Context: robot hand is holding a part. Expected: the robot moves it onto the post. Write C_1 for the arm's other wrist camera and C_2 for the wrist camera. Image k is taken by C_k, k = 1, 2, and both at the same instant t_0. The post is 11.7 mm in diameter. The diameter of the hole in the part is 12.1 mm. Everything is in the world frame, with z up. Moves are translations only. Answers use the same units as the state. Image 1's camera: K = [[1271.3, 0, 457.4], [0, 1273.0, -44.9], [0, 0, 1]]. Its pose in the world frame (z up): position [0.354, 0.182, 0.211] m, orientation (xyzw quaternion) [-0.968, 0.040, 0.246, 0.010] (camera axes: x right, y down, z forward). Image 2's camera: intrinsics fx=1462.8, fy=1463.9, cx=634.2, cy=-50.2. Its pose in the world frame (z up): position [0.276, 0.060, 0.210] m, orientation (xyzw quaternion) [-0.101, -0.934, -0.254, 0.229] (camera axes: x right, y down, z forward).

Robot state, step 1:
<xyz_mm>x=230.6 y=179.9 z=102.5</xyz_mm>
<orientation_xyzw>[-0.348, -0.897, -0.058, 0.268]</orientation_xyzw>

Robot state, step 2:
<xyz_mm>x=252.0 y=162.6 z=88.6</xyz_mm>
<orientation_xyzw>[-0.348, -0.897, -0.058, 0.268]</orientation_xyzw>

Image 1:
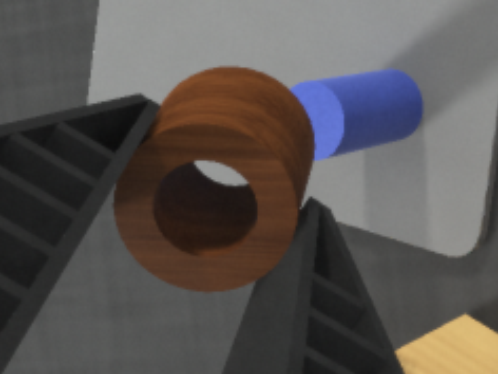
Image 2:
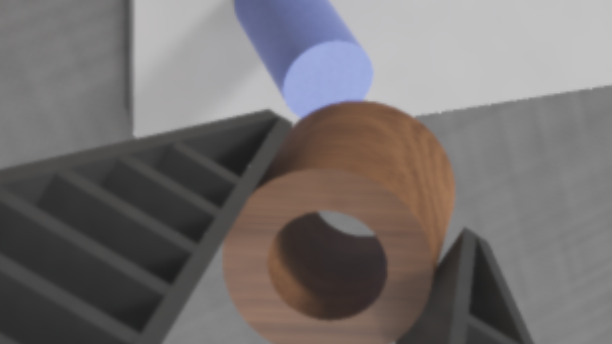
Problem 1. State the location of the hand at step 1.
x=230.6 y=179.9 z=102.5

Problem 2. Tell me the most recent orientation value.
[-0.348, -0.897, -0.058, 0.268]

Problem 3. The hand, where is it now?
x=252.0 y=162.6 z=88.6

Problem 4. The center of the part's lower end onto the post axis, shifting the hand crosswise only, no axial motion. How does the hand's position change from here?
x=-3.4 y=0.3 z=0.0
